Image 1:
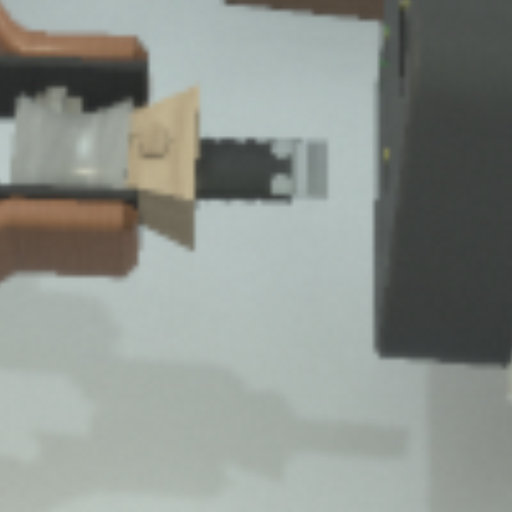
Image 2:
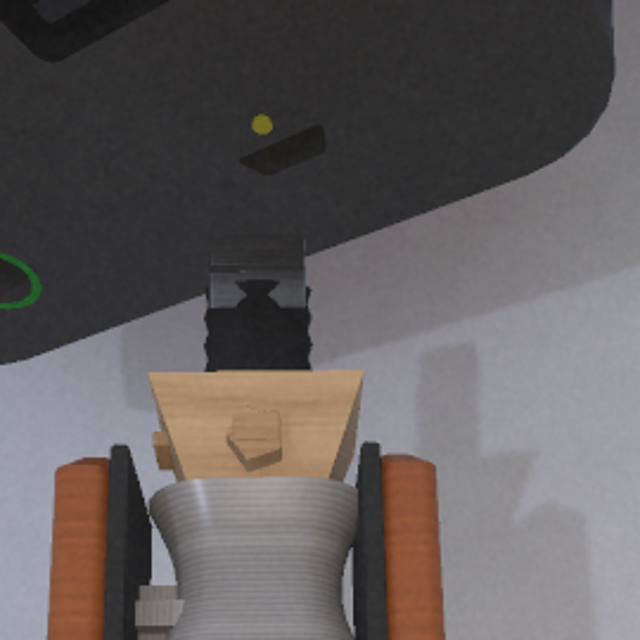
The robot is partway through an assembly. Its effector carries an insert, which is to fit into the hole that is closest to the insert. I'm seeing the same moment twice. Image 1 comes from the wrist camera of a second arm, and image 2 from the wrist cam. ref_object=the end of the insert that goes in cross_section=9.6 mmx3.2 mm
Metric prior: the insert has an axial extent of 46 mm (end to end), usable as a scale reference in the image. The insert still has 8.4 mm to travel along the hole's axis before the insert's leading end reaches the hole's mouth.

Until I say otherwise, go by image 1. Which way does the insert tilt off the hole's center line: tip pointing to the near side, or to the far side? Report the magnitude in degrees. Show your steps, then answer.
If it were straight, the insert would be seen about 89° from end-on
It's seen about 87° from end-on
Its rear end leans 89 - 87 = 2° to the near side, so its tip points to the far side
Final answer: Far side, 2 deg

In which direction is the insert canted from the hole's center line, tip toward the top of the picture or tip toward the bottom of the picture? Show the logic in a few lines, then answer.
Tip at (327, 172)
30 mm back along its center line: (126, 165)
If it were straight, that would be at (127, 153)
The difference has a component of 11.6 px toward the bottom of the picture
At about 6.66 px/mm, that's 11.6 / 6.66 = 1.7 mm
Its rear end leans asin(1.7 / 30) = 3° that way, so its tip points toward the top of the picture
Final answer: Up

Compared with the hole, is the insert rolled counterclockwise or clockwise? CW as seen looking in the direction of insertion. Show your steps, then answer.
Across its tip, its midline runs from (327, 199) to (327, 146)
Matched to the hole, that would run from (328, 187) to (326, 158)
So it's rolled about 32° clockwise
Final answer: Clockwise

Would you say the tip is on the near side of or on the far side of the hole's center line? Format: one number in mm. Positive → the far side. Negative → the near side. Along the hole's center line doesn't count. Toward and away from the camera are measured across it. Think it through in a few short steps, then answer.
Image 1: tip at (327, 172), hole at (384, 181)
Image 2: tip at (257, 246), hole at (287, 153)
Let g be the gap along the axis, d the offset away from image 1's camera, and s the offset downward in image 1
s ≈ -0.5 mm
In image 1 it looks 8.6 mm out along the axis: 1.0 g + 0.05 d = 8.6
In image 2 it looks 8.8 mm out along the axis: 0.74 g + 0.6 d + 0.3 s = 8.8
Solving: g = 8.4 mm, d = 4.6 mm
Final answer: 4.6
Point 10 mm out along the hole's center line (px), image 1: (317, 175)
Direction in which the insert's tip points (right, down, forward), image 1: [1.00, 0.03, -0.05]
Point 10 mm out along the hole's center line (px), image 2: (282, 236)
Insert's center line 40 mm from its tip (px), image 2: (259, 614)
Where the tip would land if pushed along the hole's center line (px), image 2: (262, 177)
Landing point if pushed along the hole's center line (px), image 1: (383, 177)

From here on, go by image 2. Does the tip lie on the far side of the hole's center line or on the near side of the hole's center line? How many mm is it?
Far side, 3.8 mm

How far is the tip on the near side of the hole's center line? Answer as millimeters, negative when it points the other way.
-3.8

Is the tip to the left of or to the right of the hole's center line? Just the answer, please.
Left

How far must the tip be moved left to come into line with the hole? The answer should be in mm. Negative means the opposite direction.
-2.4
